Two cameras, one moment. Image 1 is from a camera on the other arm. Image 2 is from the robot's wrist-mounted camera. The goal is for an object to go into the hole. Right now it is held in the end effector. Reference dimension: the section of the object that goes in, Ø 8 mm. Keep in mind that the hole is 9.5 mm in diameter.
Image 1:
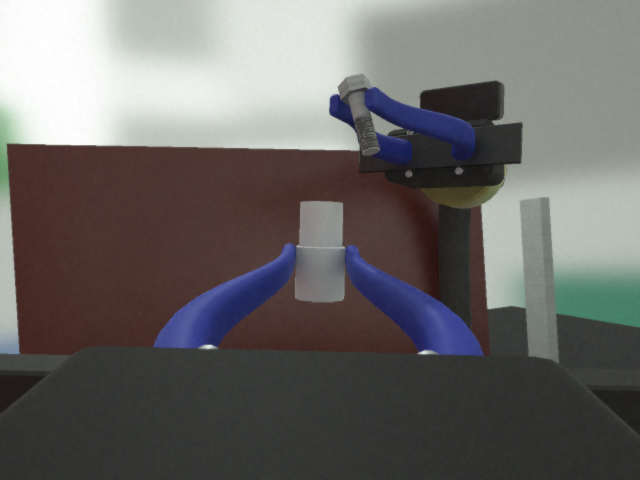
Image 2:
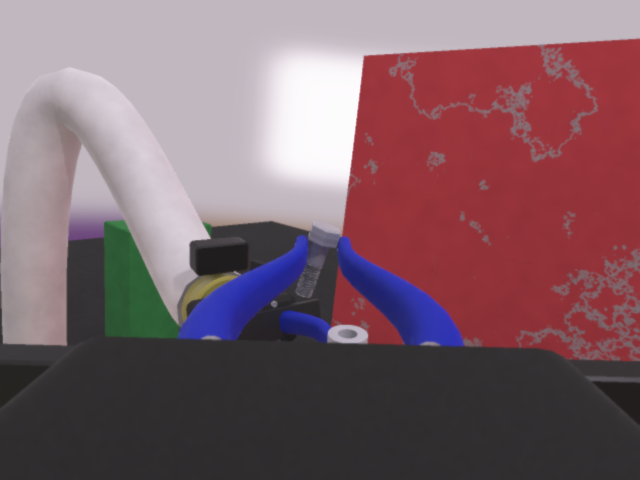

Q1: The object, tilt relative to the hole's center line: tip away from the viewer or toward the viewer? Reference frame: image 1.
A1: toward
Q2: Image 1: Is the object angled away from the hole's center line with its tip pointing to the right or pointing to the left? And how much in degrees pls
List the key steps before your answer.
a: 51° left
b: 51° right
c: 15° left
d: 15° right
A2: Tip at (371, 152)
30 mm back along its center line: (354, 88)
If it were straight, that would be at (373, 81)
The difference has a component of 17.6 px to the left
At about 2.33 px/mm, that's 17.6 / 2.33 = 7.6 mm
Its tail end leans asin(7.6 / 30) = 15° that way, so its tip points to the right
Answer: d
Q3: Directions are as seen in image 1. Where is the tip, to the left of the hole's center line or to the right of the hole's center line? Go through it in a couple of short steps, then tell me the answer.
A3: Tip at (371, 152), hole at (321, 202)
Gap along the axis ≈ 21.6 mm
Pushed straight in, it lands at (369, 202)
Its miss has a component of 48.0 px to the right
Scale that way ≈ 2.3 px/mm
Offset = 48.0 / 2.3 = 20.9 mm
Answer: right
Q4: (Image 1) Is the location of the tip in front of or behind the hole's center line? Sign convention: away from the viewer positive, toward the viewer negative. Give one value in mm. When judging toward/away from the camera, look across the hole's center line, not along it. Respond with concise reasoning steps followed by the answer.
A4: Image 1: tip at (371, 152), hole at (321, 202)
Image 2: tip at (303, 293), hole at (347, 333)
Let g be the gap along the axis, d the offset away from image 1's camera, and s the offset to the right in image 1
s ≈ 20.9 mm
In image 1 it looks 22.1 mm out along the axis: 1.0 g - 0.07 d = 22.1
In image 2 it looks -20.9 mm across the axis (right is positive): 0.54 d - 0.84 s = -20.9
Solving: g = 21.7 mm, d = -6.2 mm
Answer: -6.2
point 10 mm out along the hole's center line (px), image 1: (322, 180)
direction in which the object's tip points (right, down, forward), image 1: [0.22, 0.96, -0.16]
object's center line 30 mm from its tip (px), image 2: (324, 233)
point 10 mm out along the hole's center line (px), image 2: (348, 314)
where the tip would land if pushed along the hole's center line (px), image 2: (302, 337)
